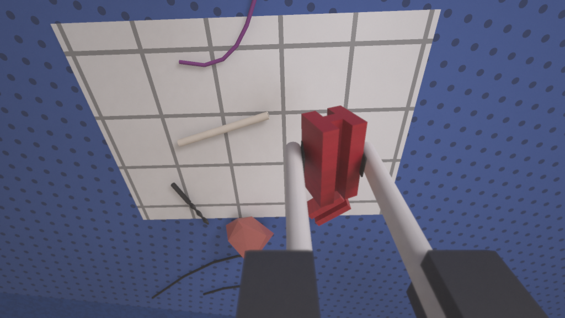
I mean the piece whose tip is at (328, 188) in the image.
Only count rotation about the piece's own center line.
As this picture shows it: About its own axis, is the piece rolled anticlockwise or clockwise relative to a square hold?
Anticlockwise
